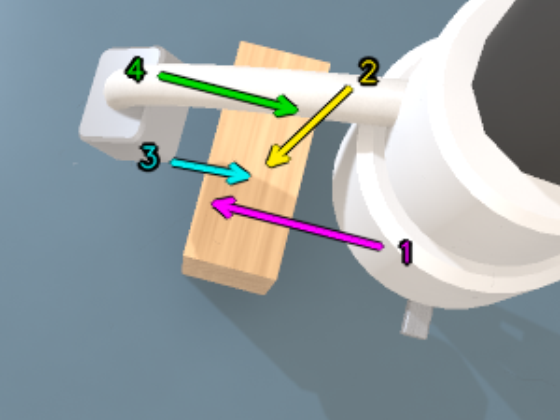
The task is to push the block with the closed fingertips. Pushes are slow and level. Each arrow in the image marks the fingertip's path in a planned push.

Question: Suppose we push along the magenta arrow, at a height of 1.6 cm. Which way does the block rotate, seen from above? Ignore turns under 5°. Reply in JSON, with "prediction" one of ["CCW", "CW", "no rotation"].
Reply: {"prediction": "CW"}
